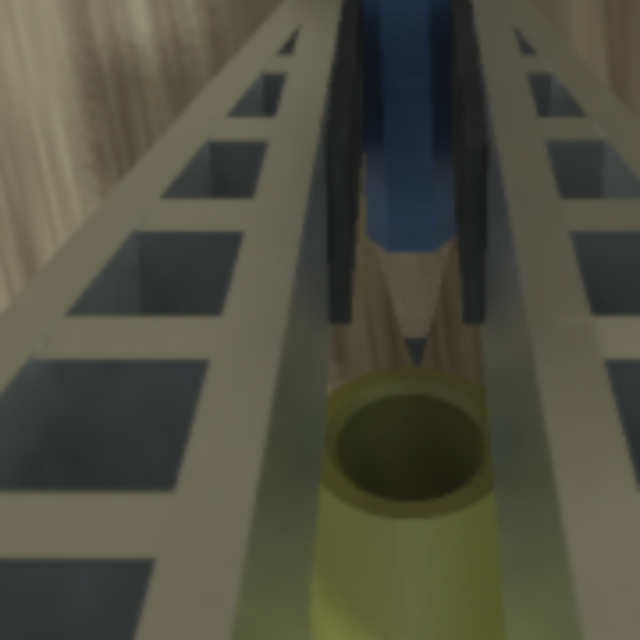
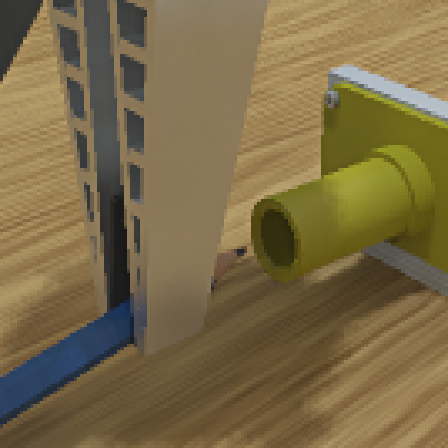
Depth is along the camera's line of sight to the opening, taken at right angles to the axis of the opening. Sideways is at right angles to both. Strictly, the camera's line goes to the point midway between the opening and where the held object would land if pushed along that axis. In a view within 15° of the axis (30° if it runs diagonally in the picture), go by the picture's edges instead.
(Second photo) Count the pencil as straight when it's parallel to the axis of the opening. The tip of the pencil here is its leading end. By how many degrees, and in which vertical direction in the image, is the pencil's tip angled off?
8.8° up
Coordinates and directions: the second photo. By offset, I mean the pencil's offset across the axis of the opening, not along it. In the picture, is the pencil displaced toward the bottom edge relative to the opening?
No
